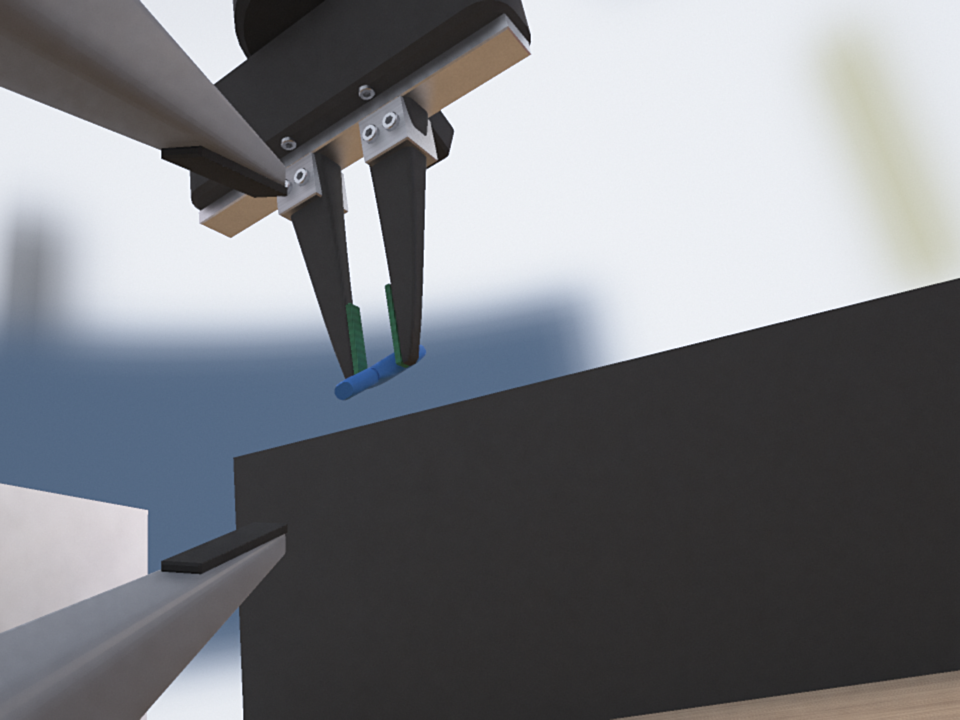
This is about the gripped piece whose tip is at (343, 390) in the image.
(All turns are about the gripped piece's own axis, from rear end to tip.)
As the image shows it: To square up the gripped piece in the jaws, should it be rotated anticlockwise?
no
